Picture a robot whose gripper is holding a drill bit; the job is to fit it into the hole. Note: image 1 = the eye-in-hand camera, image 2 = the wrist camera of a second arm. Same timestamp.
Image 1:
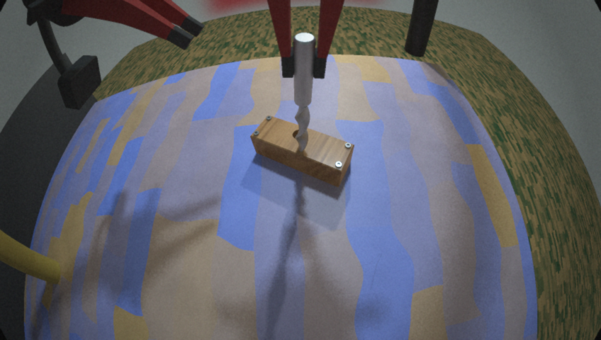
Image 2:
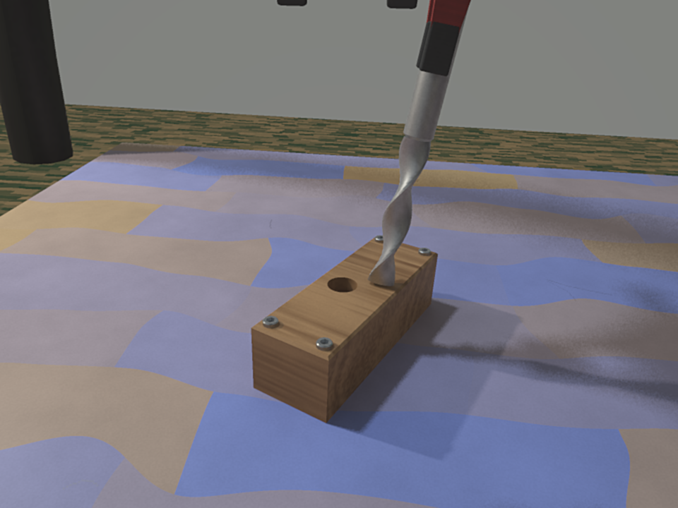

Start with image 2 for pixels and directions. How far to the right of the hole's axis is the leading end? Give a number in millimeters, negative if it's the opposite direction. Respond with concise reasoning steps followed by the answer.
Leading end at (380, 282), hole at (342, 284)
Gap along the axis ≈ 1.1 mm
Pushed straight in, it lands at (380, 284)
Its miss has a component of 38.1 px to the right
Scale that way ≈ 2.19 px/mm
Offset = 38.1 / 2.19 = 17.4 mm
Final answer: 17.4
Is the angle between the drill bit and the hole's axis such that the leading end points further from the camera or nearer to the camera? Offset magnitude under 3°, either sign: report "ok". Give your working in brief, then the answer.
Leading end at (380, 282)
50 mm back along its center line: (407, 177)
If it were straight, that would be at (390, 177)
The difference has a component of 2.8 px further from the camera
At about 0.77 px/mm, that's 2.8 / 0.77 = 3.6 mm
Its tail end leans asin(3.6 / 50) = 4° that way, so its leading end points nearer to the camera
Final answer: Nearer
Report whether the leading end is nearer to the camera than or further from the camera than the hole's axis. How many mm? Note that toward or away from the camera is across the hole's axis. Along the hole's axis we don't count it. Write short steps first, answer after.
Image 2: leading end at (380, 282), hole at (342, 284)
Image 1: leading end at (301, 146), hole at (298, 134)
Let g be the gap along the axis, d the offset away from image 2's camera, and s the offset to the right in image 2
s ≈ 17.4 mm
In image 2 it looks 2.0 mm out along the axis: 0.86 g + 0.5 d - 0.02 s = 2.0
In image 1 it looks 1.3 mm across the axis (right is positive): 1.0 d - 0.09 s = 1.3
Solving: g = 1.1 mm, d = 2.9 mm
Final answer: 2.9 mm further
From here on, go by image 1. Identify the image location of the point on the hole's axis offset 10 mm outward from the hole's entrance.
(298, 127)
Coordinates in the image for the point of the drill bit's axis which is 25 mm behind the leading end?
(301, 132)
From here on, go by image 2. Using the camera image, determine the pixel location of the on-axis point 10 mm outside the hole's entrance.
(343, 265)
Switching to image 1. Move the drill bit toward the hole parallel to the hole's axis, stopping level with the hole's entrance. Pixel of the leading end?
(301, 147)
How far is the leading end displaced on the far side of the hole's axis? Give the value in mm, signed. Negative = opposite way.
-17.6
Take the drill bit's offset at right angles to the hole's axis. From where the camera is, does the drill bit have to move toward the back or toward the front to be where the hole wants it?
back
